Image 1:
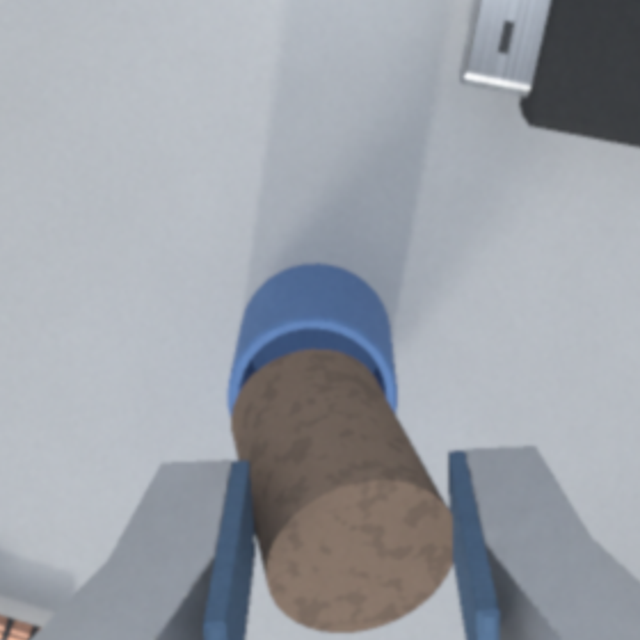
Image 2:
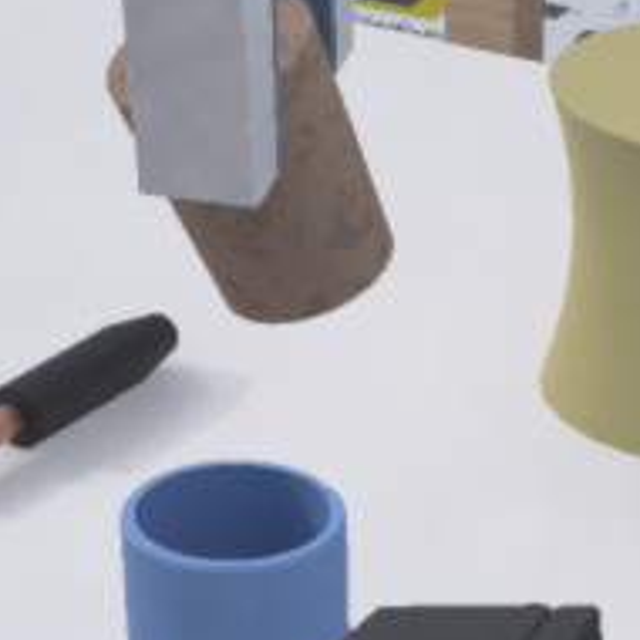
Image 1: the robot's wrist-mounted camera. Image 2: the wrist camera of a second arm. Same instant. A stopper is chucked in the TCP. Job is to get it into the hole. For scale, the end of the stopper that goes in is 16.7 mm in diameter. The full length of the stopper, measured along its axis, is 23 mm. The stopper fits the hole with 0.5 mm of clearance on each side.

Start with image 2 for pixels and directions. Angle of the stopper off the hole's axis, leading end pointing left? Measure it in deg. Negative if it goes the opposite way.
-19
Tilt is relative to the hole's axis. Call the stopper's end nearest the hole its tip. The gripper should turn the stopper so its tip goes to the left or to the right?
So the tip goes to the left.
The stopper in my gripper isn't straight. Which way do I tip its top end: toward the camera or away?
Away from the camera.
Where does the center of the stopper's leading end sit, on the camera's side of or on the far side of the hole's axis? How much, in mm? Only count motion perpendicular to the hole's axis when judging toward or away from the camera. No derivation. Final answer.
2.1 mm to the camera's side
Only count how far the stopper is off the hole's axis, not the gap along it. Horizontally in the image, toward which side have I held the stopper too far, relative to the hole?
The right.
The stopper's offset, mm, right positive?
7.2 mm
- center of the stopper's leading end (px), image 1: (306, 413)
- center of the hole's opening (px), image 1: (312, 399)
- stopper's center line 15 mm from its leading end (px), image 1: (342, 506)
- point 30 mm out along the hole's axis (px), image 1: (307, 499)
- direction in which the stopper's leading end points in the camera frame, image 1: [-0.25, -0.55, 0.80]
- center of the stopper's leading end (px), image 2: (308, 266)
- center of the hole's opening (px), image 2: (233, 511)
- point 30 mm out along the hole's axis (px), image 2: (220, 209)
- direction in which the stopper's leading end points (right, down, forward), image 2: [0.19, 0.67, 0.72]
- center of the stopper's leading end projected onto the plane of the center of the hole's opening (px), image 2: (315, 522)
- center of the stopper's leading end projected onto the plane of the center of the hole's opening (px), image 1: (311, 338)
